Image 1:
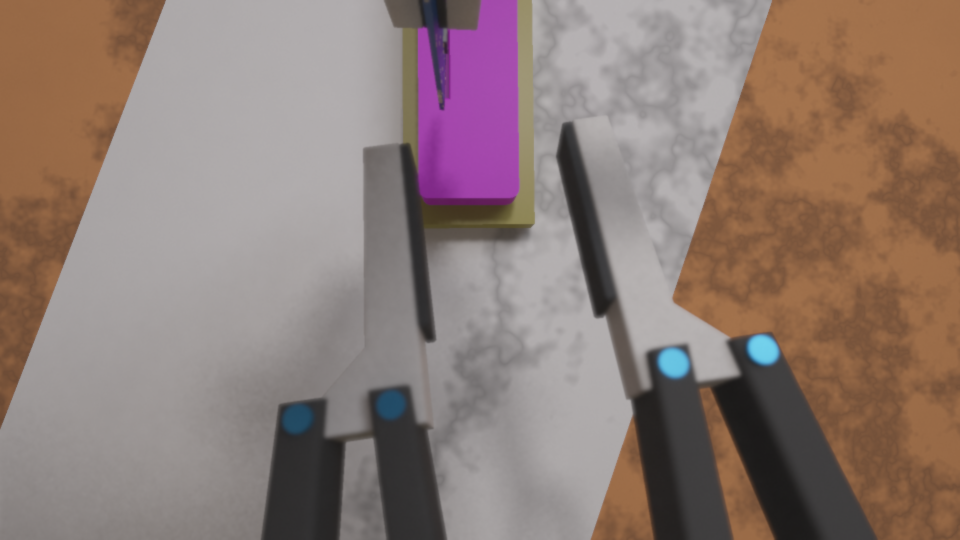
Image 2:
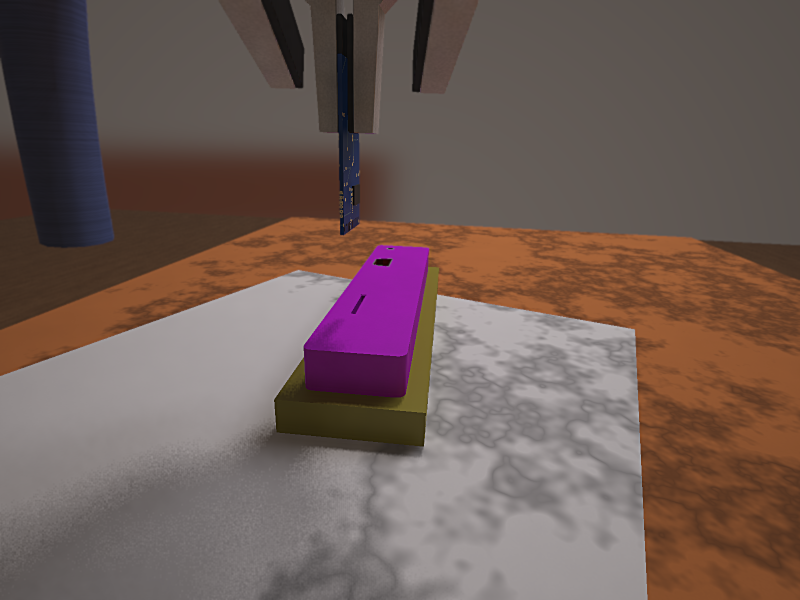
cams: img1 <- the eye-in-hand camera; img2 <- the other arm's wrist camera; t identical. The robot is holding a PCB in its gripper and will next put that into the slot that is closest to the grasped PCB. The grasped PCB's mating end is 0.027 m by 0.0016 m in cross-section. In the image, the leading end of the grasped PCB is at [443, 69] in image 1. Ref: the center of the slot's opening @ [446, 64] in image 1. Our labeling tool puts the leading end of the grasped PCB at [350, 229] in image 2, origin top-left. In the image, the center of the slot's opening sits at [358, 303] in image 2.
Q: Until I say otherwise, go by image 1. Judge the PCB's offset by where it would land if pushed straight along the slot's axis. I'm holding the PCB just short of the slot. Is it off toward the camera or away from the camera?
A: It's off toward the camera.
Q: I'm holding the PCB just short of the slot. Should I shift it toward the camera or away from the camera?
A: I should shift it away from the camera.
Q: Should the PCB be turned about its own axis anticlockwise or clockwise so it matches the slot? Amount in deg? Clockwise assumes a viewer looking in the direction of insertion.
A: anticlockwise, 1.7 degrees
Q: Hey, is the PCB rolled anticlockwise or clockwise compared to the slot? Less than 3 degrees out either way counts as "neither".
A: neither
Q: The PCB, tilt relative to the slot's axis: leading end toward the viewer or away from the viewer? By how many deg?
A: 0.0 degrees
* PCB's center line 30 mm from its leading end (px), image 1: [437, 22]
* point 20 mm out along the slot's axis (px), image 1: [443, 40]
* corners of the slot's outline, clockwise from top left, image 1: [443, 30], [448, 30], [449, 98], [443, 98]
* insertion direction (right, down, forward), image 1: [-0.03, 0.03, 1.00]
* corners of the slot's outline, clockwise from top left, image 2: [361, 294], [365, 294], [354, 313], [350, 313]
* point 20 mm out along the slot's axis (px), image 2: [358, 264]
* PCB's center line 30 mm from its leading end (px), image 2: [349, 155]
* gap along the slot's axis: 40.1 mm
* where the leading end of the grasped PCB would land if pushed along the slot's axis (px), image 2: [351, 317]
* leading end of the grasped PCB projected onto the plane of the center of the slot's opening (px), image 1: [447, 111]
